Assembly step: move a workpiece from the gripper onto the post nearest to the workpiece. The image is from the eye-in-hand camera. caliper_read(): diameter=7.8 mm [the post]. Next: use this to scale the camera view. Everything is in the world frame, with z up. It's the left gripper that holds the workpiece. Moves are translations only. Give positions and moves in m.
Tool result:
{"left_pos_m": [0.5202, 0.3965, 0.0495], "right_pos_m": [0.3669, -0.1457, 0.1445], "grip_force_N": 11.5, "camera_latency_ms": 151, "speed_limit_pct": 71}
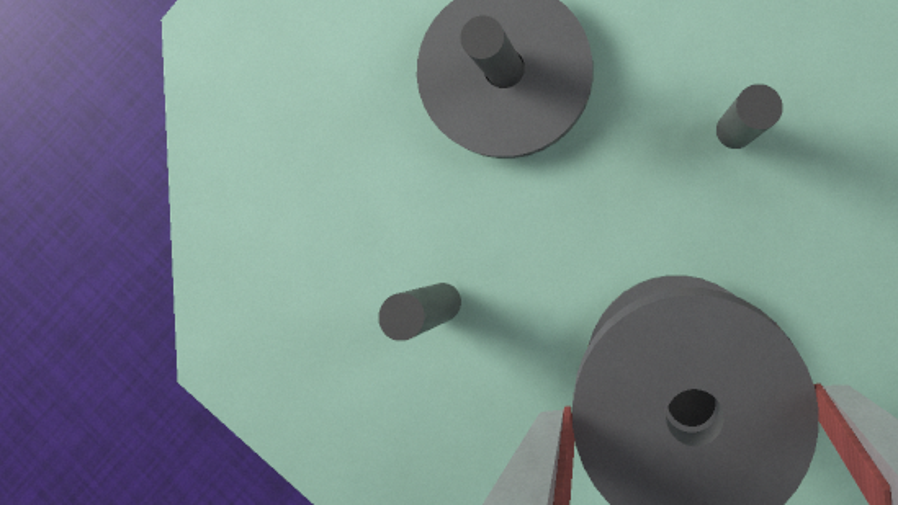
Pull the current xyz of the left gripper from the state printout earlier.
[0.5202, 0.3965, 0.0495]
